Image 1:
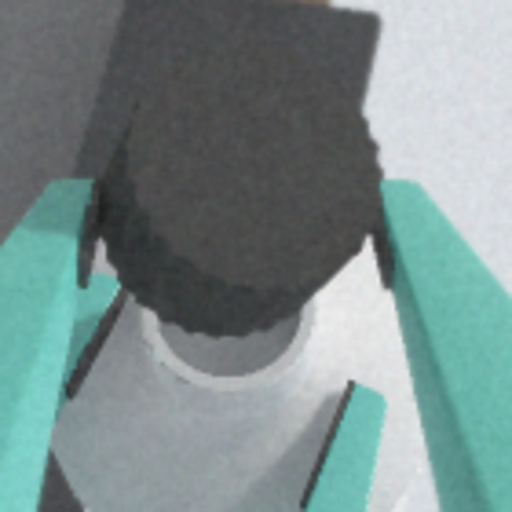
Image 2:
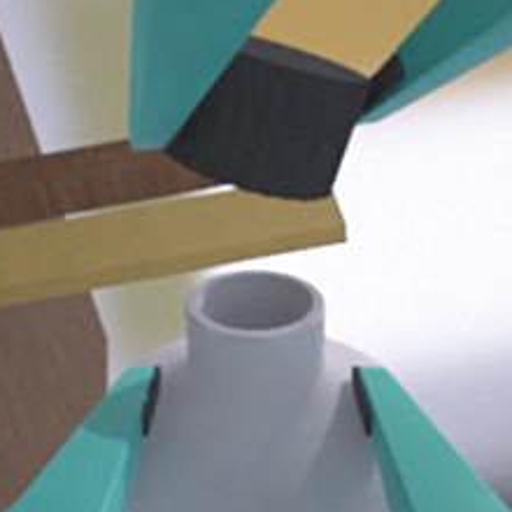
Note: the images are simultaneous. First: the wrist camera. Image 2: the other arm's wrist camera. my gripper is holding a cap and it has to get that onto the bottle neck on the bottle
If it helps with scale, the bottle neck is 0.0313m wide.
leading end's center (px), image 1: (214, 219)
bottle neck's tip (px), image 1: (228, 303)
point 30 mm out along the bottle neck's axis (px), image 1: (220, 234)
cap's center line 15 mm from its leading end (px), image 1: (240, 182)
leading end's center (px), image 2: (246, 165)
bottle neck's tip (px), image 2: (255, 300)
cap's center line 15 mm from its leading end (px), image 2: (267, 94)
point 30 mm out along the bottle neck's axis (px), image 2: (254, 171)
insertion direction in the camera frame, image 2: [0.02, 0.90, 0.44]
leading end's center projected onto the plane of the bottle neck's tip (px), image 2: (248, 296)
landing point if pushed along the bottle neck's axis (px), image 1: (223, 291)
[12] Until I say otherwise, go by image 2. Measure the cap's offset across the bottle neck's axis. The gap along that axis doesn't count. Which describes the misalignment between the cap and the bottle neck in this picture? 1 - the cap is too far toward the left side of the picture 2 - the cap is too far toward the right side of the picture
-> 1
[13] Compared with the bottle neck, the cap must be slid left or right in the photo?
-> Right
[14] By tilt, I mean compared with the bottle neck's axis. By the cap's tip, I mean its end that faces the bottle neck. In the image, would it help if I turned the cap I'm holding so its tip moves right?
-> Yes
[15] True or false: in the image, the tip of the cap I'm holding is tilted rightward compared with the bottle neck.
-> False
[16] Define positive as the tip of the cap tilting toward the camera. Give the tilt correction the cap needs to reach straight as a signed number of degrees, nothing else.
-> -4
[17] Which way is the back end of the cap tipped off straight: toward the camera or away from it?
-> The back end is tipped away from the camera.
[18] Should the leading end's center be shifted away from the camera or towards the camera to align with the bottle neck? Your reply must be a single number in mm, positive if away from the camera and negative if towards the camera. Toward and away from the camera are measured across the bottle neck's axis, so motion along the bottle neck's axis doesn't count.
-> -1.6
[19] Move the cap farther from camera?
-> No
